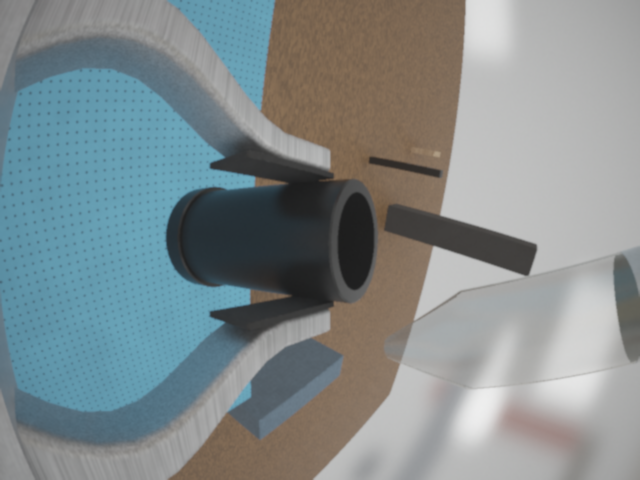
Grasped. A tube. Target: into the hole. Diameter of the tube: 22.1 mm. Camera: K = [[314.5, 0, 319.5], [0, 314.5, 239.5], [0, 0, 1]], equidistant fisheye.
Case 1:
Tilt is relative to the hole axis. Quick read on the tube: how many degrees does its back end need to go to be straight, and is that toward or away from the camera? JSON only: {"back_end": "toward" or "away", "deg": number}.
{"back_end": "away", "deg": 13}
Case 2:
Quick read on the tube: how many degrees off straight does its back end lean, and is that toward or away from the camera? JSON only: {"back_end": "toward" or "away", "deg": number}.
{"back_end": "toward", "deg": 13}
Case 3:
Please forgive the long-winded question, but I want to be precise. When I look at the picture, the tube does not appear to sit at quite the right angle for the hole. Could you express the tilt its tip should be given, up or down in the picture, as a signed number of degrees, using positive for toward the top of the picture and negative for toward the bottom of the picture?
+13°
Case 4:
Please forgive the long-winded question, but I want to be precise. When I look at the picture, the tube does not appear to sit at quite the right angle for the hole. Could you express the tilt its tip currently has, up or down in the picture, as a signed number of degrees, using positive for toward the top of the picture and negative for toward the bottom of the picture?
-13°
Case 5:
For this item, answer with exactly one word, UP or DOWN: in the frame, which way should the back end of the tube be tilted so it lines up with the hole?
DOWN
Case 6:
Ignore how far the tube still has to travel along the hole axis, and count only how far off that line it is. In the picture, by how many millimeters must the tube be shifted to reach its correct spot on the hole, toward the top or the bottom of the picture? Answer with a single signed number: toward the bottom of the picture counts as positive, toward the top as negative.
-25.7 mm
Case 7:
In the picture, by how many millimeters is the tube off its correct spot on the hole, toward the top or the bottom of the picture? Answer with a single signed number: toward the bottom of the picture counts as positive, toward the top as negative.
+25.7 mm
